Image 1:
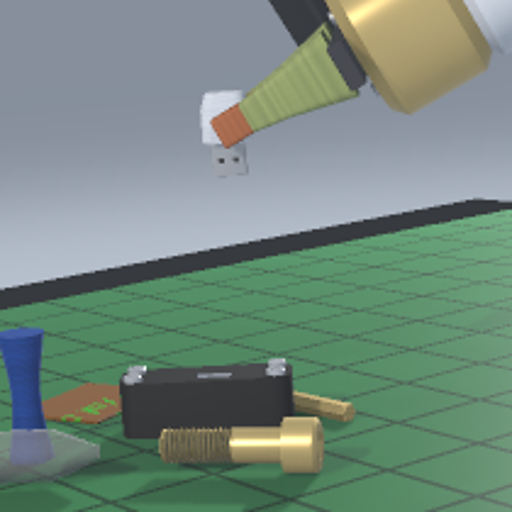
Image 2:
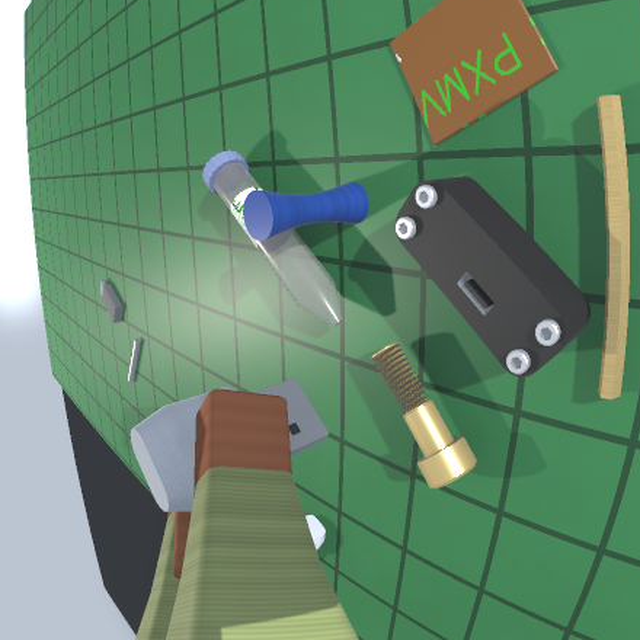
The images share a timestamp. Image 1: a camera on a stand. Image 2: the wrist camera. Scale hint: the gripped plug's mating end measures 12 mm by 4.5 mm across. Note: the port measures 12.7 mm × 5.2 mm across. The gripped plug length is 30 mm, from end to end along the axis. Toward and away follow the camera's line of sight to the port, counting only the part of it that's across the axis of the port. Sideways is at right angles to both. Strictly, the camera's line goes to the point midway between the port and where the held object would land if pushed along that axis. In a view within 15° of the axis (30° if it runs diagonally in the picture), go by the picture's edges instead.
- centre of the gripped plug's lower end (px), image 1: (230, 175)
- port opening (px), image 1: (214, 375)
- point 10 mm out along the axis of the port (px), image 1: (212, 348)
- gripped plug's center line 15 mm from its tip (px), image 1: (227, 133)
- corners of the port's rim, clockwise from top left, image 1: (197, 374), (232, 372), (231, 375), (196, 377)
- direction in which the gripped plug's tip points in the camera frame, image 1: [0.09, 0.97, 0.22]
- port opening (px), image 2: (475, 293)
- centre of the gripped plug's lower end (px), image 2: (307, 410)
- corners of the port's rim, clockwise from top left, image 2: (466, 271), (495, 304), (484, 316), (456, 283)
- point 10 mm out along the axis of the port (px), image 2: (456, 301)
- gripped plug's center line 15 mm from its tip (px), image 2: (234, 439)
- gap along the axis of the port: 73 mm
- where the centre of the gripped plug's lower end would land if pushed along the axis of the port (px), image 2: (508, 313)
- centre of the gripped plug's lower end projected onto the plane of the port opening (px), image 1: (244, 371)
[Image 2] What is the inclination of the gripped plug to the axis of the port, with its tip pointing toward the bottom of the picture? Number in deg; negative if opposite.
-0.6
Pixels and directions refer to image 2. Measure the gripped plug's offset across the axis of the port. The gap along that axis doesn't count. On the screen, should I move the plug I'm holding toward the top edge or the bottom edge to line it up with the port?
top
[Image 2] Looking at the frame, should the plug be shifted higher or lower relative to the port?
Higher
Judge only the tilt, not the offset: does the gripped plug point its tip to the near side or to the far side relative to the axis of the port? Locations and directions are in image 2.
near side
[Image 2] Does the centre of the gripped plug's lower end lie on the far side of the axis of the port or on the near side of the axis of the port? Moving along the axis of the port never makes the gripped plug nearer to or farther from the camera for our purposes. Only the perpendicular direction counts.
near side
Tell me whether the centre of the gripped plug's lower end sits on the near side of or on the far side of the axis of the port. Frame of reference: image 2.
near side
